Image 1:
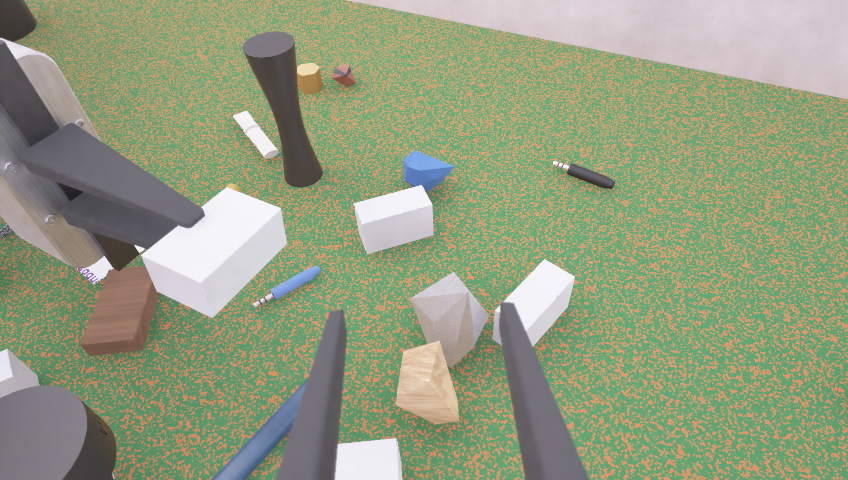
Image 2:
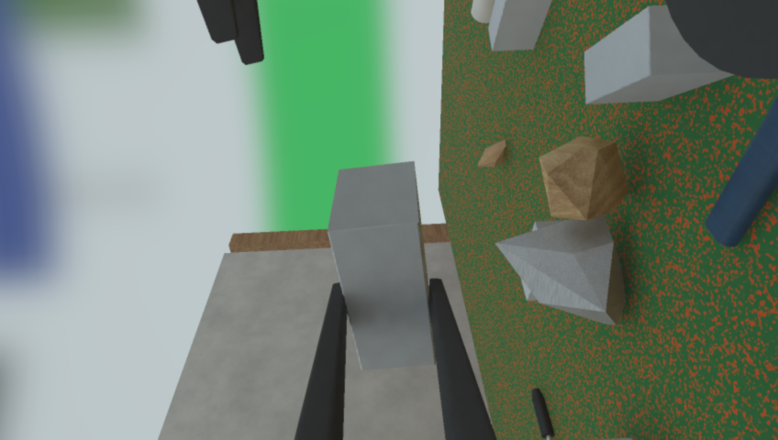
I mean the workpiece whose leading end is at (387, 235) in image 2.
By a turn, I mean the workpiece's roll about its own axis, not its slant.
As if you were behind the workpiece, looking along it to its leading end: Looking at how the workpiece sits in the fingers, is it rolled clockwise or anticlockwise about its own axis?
Anticlockwise

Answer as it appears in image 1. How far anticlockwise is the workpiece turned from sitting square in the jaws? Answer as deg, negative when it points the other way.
-6
